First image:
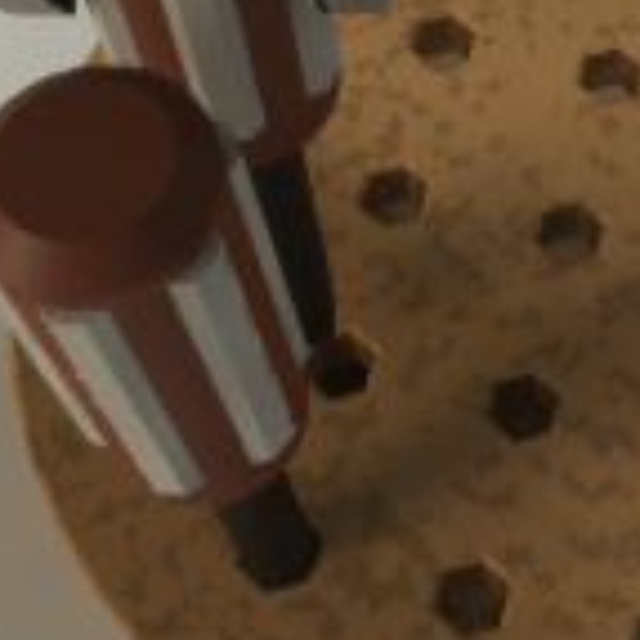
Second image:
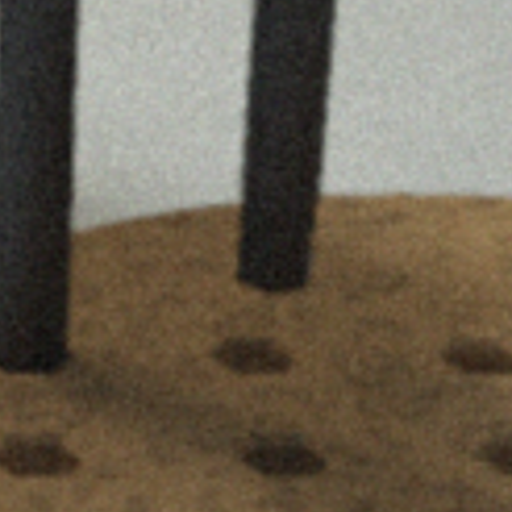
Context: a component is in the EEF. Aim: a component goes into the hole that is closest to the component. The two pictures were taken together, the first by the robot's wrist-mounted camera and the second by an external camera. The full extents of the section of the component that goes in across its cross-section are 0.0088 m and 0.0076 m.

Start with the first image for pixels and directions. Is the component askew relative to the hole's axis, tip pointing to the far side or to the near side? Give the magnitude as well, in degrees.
1 degree to the far side
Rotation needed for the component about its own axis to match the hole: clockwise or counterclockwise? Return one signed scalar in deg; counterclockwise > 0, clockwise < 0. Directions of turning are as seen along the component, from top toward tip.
-14
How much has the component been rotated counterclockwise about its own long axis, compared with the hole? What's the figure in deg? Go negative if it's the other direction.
+14
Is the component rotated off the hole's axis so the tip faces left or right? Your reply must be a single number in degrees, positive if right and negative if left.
-1
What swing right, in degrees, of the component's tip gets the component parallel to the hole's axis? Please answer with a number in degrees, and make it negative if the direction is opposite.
+1
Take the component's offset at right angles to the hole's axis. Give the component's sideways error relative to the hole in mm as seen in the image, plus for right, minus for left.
-2.6 mm
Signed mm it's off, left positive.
2.6 mm
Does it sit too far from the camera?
Yes.
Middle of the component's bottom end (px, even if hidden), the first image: (304, 320)
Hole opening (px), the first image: (340, 362)
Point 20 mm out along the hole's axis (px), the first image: (320, 297)
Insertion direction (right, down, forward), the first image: [0.00, 0.47, 0.88]
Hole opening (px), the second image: (256, 355)
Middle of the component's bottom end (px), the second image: (273, 281)
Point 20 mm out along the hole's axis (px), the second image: (268, 181)
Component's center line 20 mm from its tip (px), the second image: (286, 107)
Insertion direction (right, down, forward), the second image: [-0.01, 0.90, 0.44]
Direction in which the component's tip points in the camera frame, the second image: [-0.01, 0.89, 0.47]
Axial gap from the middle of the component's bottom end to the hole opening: 6.8 mm
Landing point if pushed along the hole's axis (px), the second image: (269, 338)
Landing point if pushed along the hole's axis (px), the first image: (311, 341)
